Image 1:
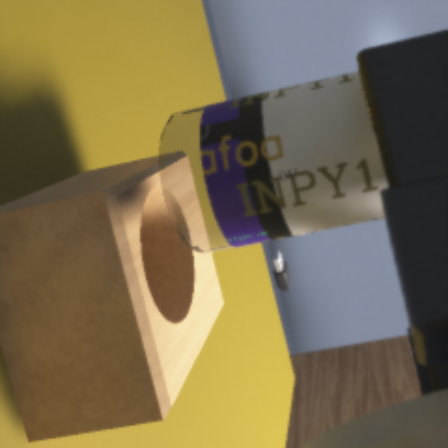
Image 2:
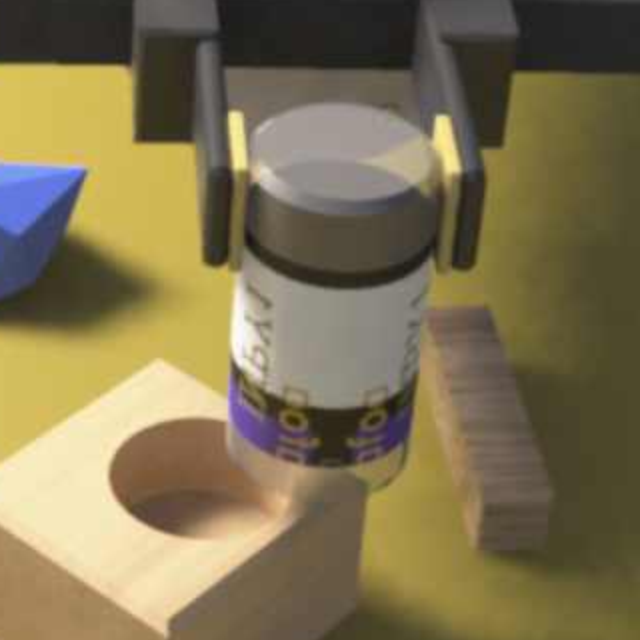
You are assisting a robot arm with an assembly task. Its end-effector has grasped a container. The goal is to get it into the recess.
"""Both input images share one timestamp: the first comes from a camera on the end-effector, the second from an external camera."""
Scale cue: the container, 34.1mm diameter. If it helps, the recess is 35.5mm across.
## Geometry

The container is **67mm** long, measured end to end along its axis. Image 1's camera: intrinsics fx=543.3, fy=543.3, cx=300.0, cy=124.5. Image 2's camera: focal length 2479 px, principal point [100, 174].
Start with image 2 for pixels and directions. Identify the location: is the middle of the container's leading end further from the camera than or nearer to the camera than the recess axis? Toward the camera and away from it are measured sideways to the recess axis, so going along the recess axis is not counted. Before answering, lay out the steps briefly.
Image 2: leading end at [316, 449], recess at [200, 476]
Image 1: leading end at [184, 183], recess at [170, 253]
Let g be the gap along the axis, d the offset away from image 2's camera, and s the offset to the right in image 2
s ≈ 21.3 mm
In image 2 it looks 6.5 mm out along the axis: 0.75 g + 0.66 d - 0.02 s = 6.5
In image 1 it looks 5.6 mm out along the axis: 0.93 g - 0.22 d - 0.29 s = 5.6
Solving: g = 11.9 mm, d = -3.1 mm
So: Nearer

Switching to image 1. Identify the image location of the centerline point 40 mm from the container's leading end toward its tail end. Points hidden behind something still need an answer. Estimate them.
[348, 148]

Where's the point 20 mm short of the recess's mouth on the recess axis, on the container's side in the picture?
[243, 238]

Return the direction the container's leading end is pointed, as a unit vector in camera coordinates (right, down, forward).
[-0.97, 0.21, 0.10]

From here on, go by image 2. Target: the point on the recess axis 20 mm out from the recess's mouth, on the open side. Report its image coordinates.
[205, 395]

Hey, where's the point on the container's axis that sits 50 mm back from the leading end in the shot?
[337, 231]

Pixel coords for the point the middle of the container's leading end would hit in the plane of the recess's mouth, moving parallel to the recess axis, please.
[311, 497]

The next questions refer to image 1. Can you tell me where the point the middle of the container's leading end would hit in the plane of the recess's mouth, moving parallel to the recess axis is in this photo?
[137, 193]
